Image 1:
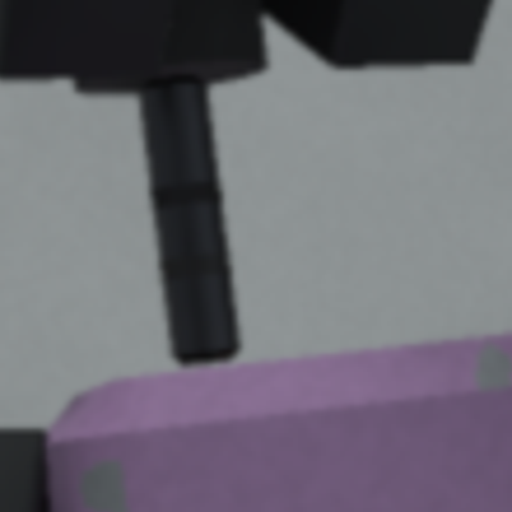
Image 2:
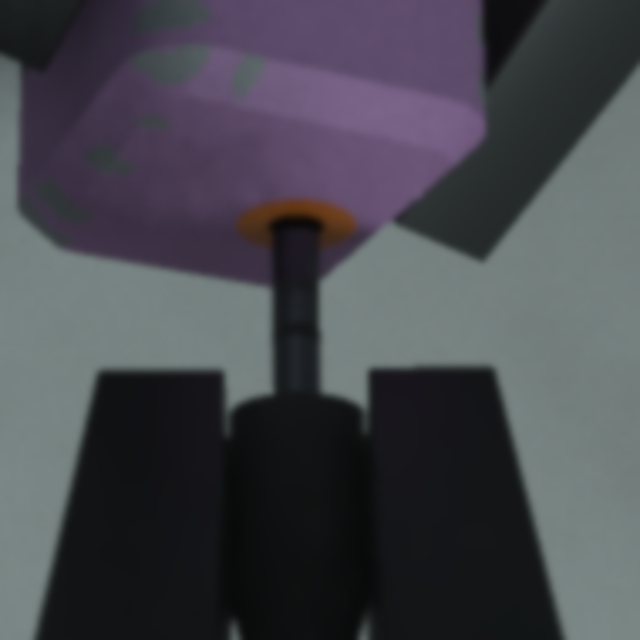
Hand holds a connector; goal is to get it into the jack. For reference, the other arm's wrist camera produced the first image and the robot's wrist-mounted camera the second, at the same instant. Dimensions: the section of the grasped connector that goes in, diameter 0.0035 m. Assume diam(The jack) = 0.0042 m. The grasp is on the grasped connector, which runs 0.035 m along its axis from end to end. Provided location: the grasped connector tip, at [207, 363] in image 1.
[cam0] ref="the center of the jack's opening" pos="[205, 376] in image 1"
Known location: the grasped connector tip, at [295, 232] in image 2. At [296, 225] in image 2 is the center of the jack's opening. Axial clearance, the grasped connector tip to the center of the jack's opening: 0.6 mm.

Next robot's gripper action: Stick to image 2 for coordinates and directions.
It's lined up and straight, so push it straight in.
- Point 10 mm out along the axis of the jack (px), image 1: [181, 172]
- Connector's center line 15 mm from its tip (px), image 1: [168, 58]
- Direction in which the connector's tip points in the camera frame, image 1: [0.12, 0.99, 0.04]
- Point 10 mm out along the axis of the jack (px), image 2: [297, 354]
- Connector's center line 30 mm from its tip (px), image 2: [299, 637]
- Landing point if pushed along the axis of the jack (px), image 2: [295, 224]
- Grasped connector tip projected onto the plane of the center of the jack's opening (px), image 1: [209, 375]
